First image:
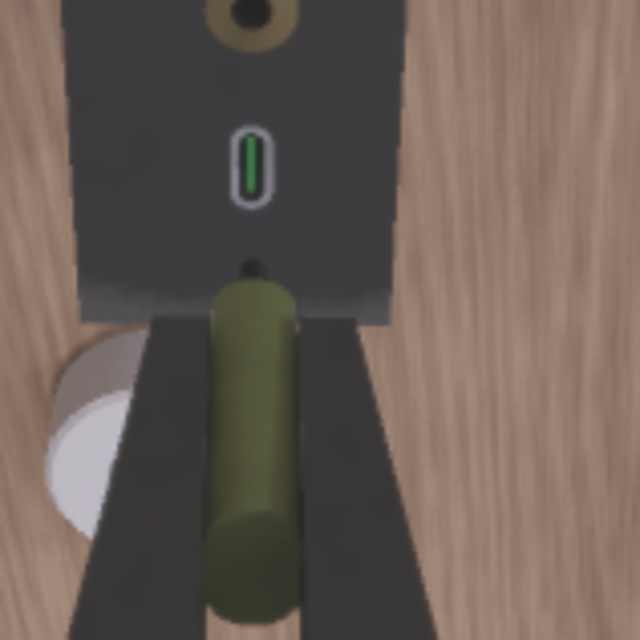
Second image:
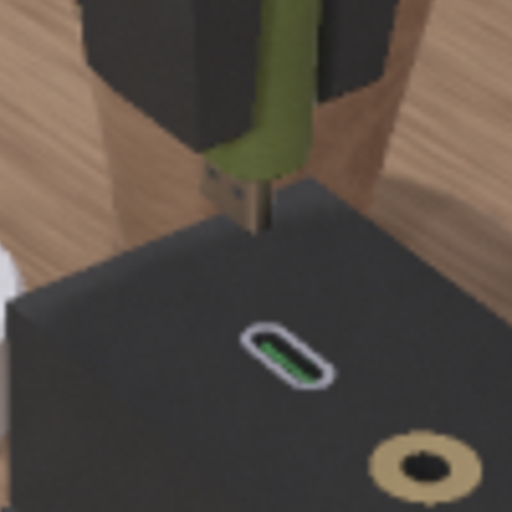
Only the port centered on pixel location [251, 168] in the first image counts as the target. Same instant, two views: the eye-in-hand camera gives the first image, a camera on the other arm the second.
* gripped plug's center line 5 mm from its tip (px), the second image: (237, 161)
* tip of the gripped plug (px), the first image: (253, 290)
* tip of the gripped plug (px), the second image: (235, 210)
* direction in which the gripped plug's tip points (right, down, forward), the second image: [0.01, 0.75, 0.66]
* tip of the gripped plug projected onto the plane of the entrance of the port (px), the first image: (254, 228)
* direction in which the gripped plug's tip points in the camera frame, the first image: [0.01, -0.56, 0.83]
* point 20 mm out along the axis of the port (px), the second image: (299, 161)
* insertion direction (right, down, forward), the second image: [0.01, 0.75, 0.66]
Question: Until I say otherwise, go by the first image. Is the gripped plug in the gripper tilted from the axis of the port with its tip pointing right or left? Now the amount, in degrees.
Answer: 0.0°
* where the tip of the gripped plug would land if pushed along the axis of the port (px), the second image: (230, 314)
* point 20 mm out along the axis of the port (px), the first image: (250, 282)
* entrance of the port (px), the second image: (287, 356)
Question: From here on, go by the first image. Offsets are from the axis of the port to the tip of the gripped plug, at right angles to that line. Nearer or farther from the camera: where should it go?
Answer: nearer
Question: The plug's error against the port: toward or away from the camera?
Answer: Away
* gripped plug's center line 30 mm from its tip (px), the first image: (253, 492)
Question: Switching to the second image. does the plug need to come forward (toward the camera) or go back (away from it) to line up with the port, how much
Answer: forward, 5.7 mm
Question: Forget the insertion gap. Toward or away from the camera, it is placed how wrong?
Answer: Too far away from the camera
